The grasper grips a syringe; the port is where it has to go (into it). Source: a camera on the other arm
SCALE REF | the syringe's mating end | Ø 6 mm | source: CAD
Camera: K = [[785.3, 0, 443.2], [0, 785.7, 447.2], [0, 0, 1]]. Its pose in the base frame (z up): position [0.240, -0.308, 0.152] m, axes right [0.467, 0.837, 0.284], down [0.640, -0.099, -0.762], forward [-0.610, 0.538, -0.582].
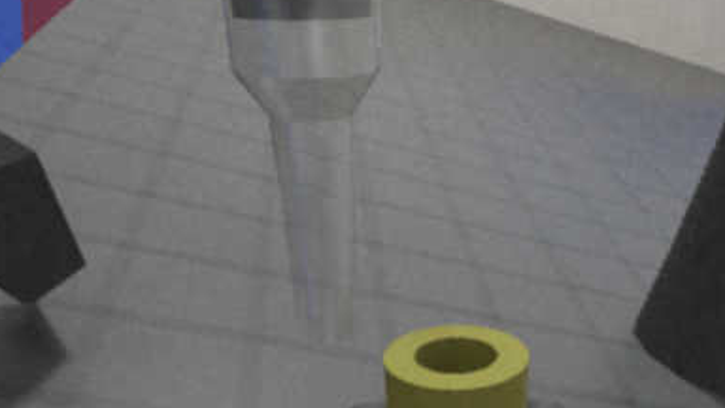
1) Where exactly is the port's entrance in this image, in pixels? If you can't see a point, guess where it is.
[455, 354]
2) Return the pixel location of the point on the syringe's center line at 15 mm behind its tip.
[313, 142]
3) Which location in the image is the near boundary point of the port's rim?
[460, 374]
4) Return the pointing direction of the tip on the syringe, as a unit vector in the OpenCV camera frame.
[0.00, 0.85, 0.53]
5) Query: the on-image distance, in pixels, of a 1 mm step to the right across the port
11.6
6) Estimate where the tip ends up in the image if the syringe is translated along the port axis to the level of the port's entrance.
[331, 358]
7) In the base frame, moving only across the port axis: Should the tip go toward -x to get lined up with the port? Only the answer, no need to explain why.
no
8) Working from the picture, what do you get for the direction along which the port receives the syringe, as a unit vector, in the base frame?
[0.22, 0.22, -0.95]
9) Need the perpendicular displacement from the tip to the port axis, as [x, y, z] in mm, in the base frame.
[4.7, 9.0, 3.2]
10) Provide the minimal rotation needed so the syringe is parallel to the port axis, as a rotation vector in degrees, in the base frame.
[1, 0, 0]
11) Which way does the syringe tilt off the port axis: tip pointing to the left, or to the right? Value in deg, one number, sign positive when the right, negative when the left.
-1.3
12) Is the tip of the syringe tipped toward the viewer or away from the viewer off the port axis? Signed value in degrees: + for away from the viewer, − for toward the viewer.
-0.8
